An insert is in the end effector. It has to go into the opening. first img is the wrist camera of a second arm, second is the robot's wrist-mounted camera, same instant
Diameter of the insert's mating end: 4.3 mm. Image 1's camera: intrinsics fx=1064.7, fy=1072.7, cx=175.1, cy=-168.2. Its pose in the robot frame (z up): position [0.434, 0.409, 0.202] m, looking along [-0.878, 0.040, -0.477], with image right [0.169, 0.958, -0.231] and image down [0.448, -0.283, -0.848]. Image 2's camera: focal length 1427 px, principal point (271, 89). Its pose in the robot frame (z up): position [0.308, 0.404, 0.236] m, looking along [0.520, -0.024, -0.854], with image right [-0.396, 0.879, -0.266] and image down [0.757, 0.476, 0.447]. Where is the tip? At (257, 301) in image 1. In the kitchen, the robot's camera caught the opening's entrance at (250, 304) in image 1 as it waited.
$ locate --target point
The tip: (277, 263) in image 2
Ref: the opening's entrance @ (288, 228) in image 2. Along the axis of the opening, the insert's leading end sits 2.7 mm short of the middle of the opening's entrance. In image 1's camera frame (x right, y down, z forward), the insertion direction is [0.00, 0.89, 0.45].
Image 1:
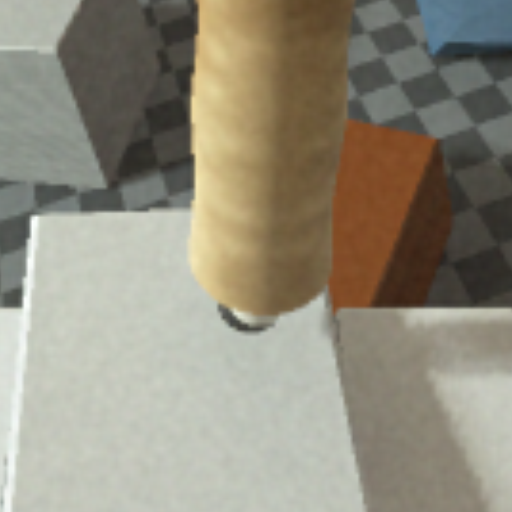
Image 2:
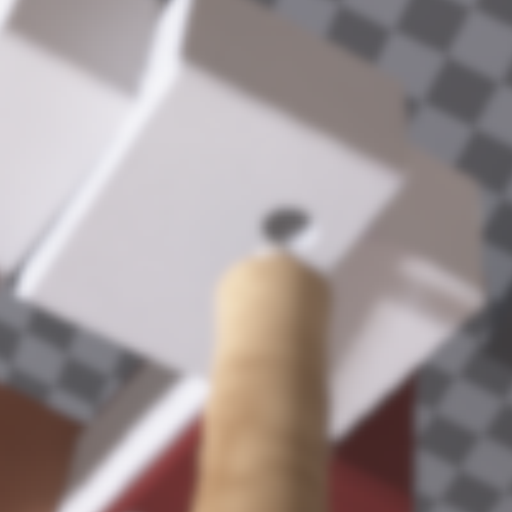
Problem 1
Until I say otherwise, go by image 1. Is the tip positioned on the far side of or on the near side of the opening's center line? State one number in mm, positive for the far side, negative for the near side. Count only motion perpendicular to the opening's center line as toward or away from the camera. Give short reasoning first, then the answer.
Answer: Image 1: tip at (257, 301), opening at (250, 304)
Image 2: tip at (277, 263), opening at (288, 228)
Let g be the gap along the axis, d the offset away from image 1's camera, and s the offset to the right in image 1
s ≈ 0.5 mm
In image 1 it looks 0.2 mm out along the axis: 0.63 g + 0.77 d = 0.2
In image 2 it looks 3.1 mm out along the axis: 0.63 g - 0.63 d + 0.46 s = 3.1
Solving: g = 2.6 mm, d = -1.9 mm
Answer: -1.9
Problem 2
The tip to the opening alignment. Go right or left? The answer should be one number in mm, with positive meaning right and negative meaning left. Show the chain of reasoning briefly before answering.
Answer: Tip at (257, 301), opening at (250, 304)
Gap along the axis ≈ 2.7 mm
Pushed straight in, it lands at (256, 327)
Its miss has a component of 6.9 px right
Scale that way ≈ 13.81 px/mm
Offset = 6.9 / 13.81 = 0.5 mm
Answer: -0.5
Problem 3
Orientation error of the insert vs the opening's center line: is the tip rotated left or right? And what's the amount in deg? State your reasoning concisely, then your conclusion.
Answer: Tip at (257, 301)
20 mm back along its center line: (270, 76)
If it were straight, that would be at (267, 77)
The difference has a component of 2.8 px right
At about 16.12 px/mm, that's 2.8 / 16.12 = 0.2 mm
Its tail end leans asin(0.2 / 20) = 1° that way, so its tip points left
Answer: Left, 1 degree
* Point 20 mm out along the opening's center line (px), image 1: (259, 90)
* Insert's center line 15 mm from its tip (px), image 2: (270, 388)
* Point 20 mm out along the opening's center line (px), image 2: (277, 393)
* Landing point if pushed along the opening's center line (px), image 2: (279, 244)
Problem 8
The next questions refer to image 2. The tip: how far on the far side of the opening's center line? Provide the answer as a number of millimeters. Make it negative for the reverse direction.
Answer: +1.8
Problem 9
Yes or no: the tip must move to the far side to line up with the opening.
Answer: No
